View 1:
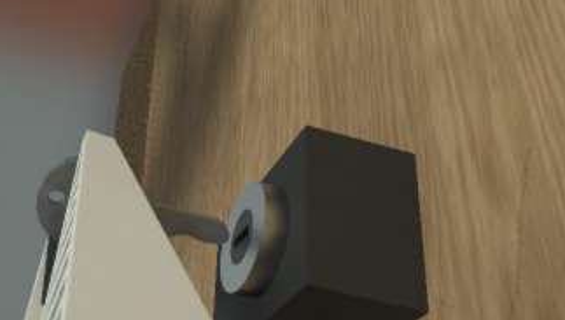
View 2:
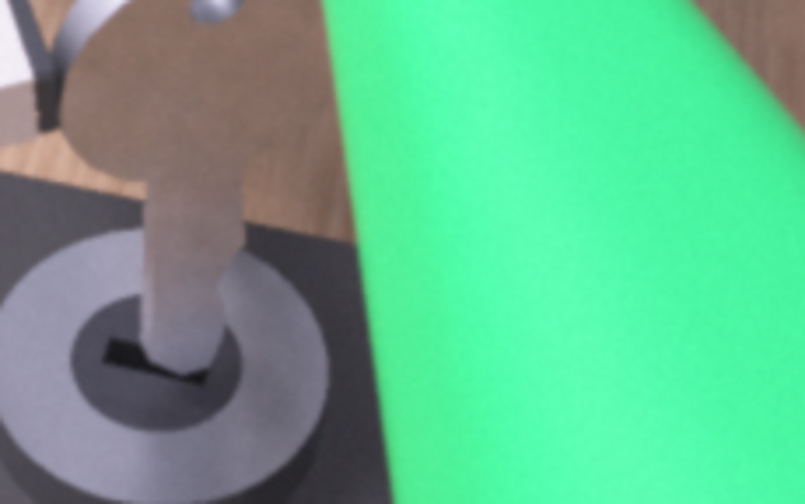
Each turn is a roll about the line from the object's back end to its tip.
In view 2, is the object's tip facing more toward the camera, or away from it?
Away
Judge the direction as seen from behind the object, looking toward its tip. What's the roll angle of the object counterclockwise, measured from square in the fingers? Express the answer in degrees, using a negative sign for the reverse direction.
4
